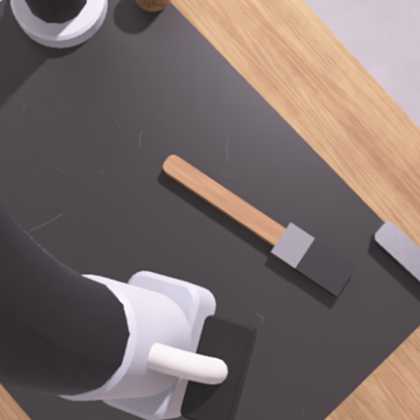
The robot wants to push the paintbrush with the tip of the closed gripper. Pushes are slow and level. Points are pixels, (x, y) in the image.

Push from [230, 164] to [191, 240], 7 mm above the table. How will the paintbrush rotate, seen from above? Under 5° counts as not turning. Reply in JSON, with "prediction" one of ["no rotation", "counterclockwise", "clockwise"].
{"prediction": "counterclockwise"}
